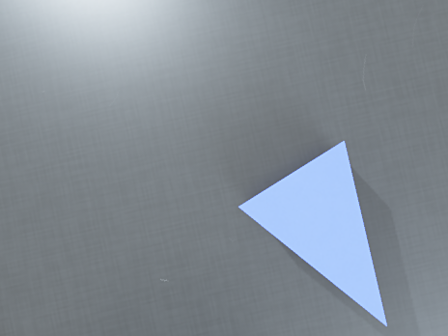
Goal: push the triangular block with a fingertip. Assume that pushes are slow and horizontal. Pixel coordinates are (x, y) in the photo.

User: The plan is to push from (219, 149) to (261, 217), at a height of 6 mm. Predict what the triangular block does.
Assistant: It slides, and turns counterclockwise by about 30° (seen from above).
